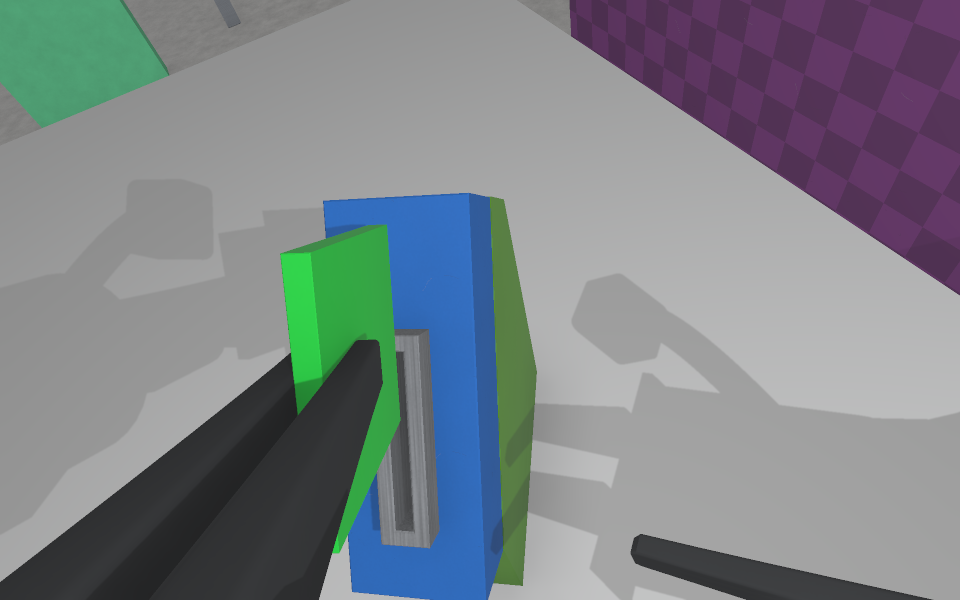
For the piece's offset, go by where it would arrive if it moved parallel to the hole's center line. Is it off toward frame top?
Yes
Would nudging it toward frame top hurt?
Yes
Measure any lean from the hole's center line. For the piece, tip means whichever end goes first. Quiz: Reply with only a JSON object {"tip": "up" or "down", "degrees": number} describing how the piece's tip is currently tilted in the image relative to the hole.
{"tip": "up", "degrees": 4.2}
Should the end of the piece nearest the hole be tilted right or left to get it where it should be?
right
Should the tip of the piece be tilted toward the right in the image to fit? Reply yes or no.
yes
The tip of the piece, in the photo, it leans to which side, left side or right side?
left
